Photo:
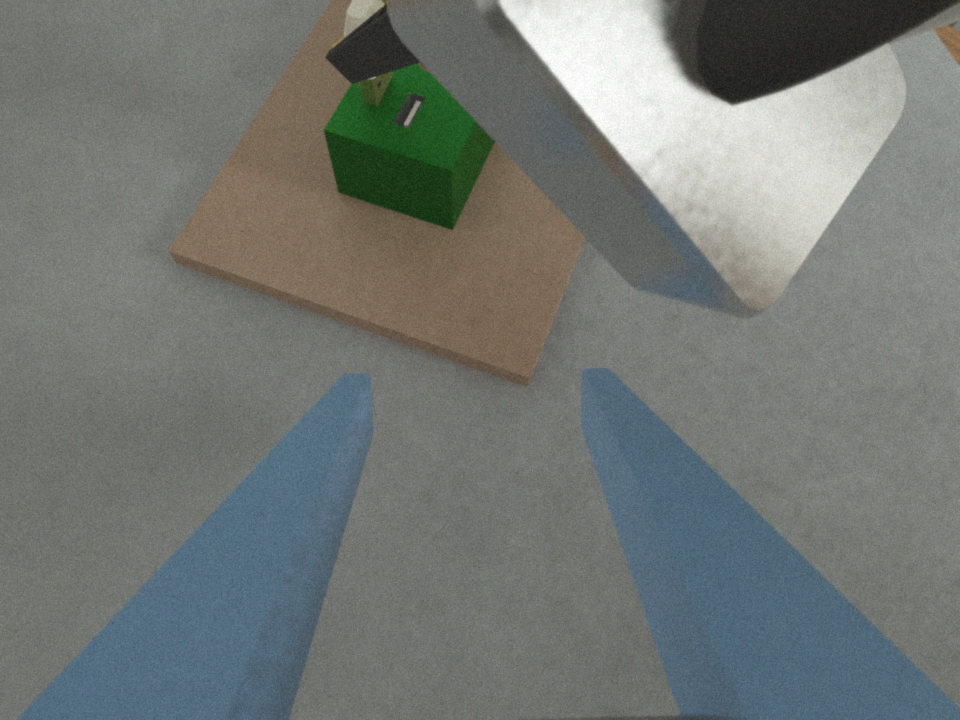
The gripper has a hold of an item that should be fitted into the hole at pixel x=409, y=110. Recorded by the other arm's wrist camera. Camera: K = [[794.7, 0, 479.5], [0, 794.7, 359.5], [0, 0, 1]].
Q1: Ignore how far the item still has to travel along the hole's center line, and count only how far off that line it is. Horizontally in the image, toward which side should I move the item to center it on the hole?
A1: The right.
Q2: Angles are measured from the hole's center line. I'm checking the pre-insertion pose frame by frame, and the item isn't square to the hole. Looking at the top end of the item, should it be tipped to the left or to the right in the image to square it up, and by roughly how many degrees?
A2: To the right, about 2°
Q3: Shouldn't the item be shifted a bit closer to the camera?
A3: Yes
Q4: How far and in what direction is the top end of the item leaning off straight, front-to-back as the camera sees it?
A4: 4° toward the camera
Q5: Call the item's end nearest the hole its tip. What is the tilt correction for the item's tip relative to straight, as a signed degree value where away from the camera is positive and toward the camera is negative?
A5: -4°
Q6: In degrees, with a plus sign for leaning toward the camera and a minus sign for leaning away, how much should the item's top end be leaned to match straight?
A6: -4°
